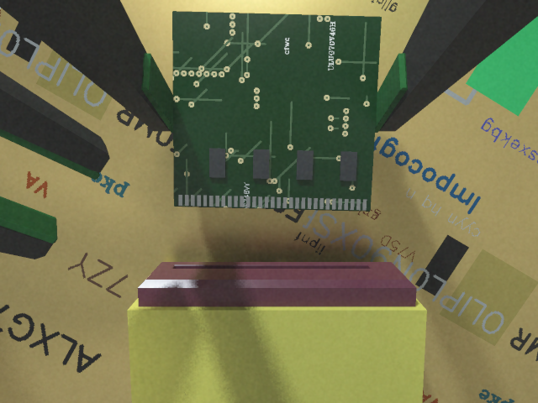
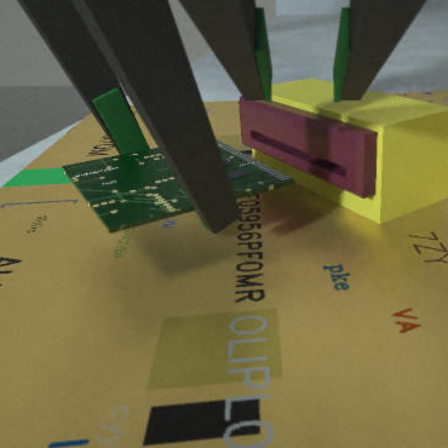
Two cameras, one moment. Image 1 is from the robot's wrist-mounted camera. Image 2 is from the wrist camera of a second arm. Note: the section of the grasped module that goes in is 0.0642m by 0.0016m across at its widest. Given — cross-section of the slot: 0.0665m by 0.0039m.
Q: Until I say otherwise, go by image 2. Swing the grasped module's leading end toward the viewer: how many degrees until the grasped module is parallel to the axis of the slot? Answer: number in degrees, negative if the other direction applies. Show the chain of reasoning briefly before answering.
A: If it were straight, the grasped module would be seen about 63° from end-on
It's seen about 64° from end-on
Its back end leans 64 - 63 = 1° away from the viewer, so its leading end points toward the viewer
So: -1
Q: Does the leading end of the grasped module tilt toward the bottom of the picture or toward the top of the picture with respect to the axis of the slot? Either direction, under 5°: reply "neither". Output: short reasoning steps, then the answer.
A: Leading end at [248, 157]
50 mm back along its center line: [116, 187]
If it were straight, that would be at [117, 188]
The difference has a component of 2.0 px toward the top of the picture
At about 3.03 px/mm, that's 2.0 / 3.03 = 0.7 mm
Its back end leans asin(0.7 / 50) = 1° that way, so its leading end points toward the bottom of the picture
So: neither
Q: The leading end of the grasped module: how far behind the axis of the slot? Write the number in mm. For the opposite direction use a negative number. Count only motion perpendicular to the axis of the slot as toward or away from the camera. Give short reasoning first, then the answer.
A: Image 2: leading end at [248, 157], slot at [292, 151]
Image 1: leading end at [272, 208], slot at [271, 266]
Let g be the gap along the axis, d the offset away from image 2's camera, and s the offset downward in image 2
s ≈ -1.8 mm
In image 2 it looks 16.9 mm out along the axis: 0.84 g + 0.54 d = 16.9
In image 1 it looks 0.3 mm across the axis (right is positive): 0.93 d - 0.35 s = 0.3
Solving: g = 20.3 mm, d = -0.4 mm
So: -0.4
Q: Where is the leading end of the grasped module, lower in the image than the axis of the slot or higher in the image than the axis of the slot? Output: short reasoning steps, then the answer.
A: Leading end at [248, 157], slot at [292, 151]
Gap along the axis ≈ 20.3 mm
Pushed straight in, it lands at [291, 146]
Its miss has a component of 4.4 px toward the top of the picture
Scale that way ≈ 2.47 px/mm
Offset = 4.4 / 2.47 = 1.8 mm
So: higher
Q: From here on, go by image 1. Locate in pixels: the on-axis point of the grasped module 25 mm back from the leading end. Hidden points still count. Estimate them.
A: [274, 131]
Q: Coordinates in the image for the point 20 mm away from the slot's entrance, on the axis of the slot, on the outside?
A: [271, 208]
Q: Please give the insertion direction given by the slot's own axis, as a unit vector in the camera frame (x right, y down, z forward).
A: [0.00, 0.99, 0.14]
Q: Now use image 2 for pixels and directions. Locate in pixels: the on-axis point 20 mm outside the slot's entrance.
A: [249, 161]
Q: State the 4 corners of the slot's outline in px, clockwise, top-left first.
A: [250, 129], [345, 168], [345, 178], [250, 138]
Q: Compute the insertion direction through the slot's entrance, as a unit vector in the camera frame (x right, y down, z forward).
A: [0.81, -0.23, 0.54]
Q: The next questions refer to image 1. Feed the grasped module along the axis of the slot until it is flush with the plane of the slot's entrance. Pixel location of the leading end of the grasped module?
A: [272, 268]
